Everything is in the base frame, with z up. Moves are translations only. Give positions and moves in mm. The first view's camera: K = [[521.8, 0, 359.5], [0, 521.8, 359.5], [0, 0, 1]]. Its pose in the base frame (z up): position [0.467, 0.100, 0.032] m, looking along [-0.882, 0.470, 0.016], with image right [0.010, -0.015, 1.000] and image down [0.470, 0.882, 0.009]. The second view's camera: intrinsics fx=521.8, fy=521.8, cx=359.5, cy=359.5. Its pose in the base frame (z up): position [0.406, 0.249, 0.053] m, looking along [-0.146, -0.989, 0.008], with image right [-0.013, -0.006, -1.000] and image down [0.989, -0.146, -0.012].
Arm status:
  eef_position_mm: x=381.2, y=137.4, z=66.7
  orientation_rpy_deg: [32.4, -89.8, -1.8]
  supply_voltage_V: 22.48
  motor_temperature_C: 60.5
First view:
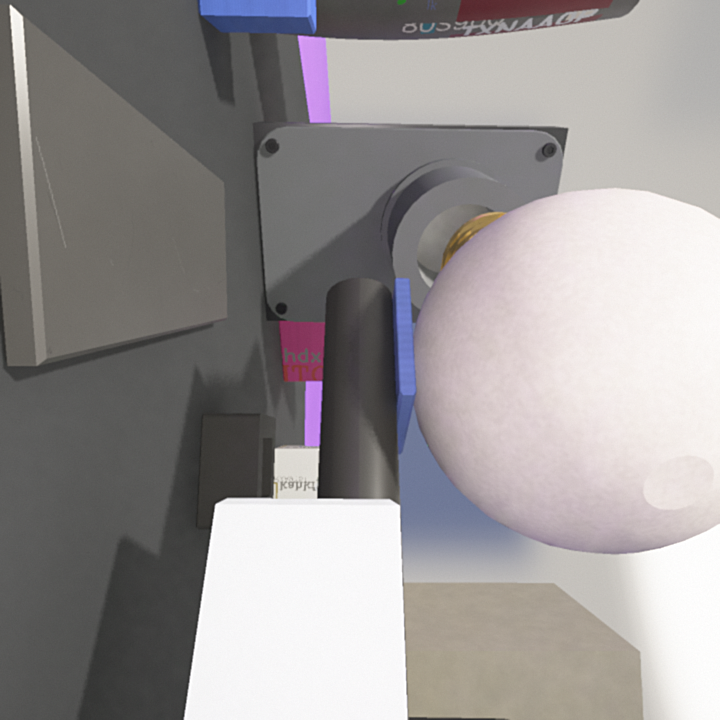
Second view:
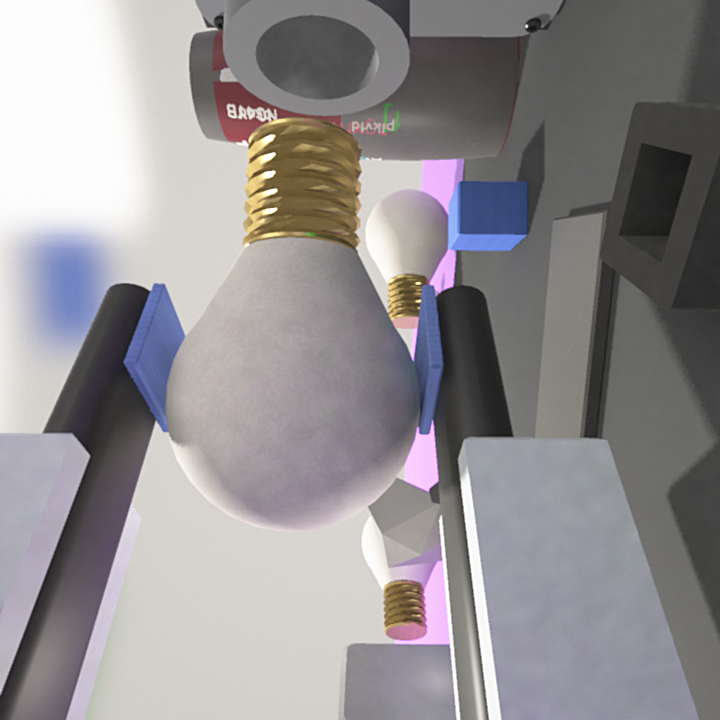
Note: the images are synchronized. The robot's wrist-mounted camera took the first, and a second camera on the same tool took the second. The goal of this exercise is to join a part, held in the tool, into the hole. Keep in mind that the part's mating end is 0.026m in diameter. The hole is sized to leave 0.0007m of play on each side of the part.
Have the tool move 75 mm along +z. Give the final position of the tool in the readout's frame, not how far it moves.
x=381.2, y=137.4, z=141.7
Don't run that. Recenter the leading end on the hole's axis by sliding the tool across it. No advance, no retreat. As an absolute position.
x=381.3, y=140.2, z=64.1
